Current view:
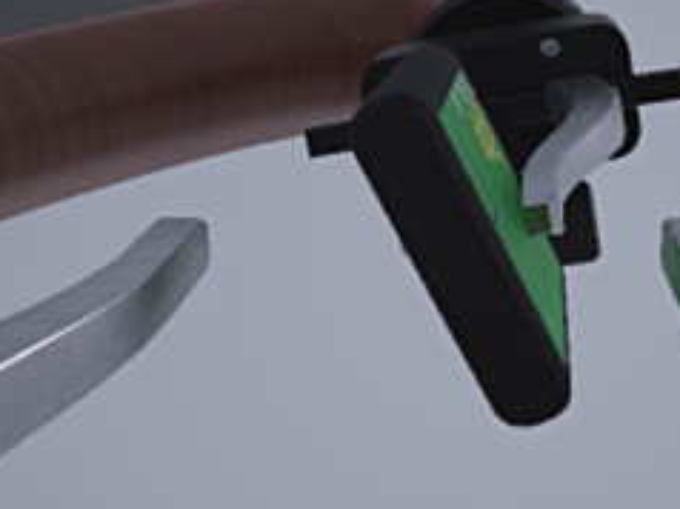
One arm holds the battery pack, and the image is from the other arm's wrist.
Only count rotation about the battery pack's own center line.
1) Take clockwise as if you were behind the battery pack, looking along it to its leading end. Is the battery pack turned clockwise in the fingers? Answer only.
yes
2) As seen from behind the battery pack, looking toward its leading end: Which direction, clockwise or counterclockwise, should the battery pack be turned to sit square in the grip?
counterclockwise
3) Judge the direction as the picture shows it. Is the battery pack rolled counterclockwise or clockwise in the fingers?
counterclockwise
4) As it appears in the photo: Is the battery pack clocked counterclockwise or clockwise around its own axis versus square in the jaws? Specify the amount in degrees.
16° counterclockwise
